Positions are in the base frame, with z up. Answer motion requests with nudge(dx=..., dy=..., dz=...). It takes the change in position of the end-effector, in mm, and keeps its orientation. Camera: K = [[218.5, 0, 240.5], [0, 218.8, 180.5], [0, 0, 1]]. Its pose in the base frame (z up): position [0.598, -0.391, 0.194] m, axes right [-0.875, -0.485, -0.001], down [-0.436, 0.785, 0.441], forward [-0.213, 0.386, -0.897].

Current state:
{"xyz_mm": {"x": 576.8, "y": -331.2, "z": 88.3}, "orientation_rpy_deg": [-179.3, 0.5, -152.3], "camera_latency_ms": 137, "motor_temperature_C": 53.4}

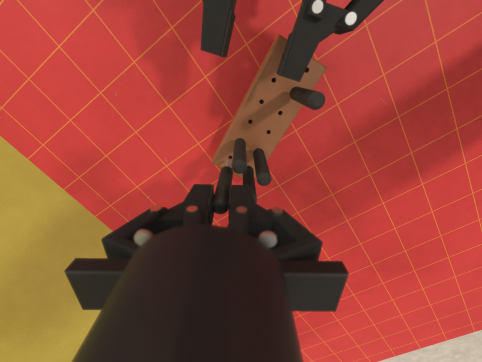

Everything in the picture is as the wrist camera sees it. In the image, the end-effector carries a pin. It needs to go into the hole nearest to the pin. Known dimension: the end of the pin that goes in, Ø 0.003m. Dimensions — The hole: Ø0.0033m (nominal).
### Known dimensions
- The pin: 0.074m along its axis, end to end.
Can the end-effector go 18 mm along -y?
nudge(dx=0.0, dy=-18.0, dz=0.0)
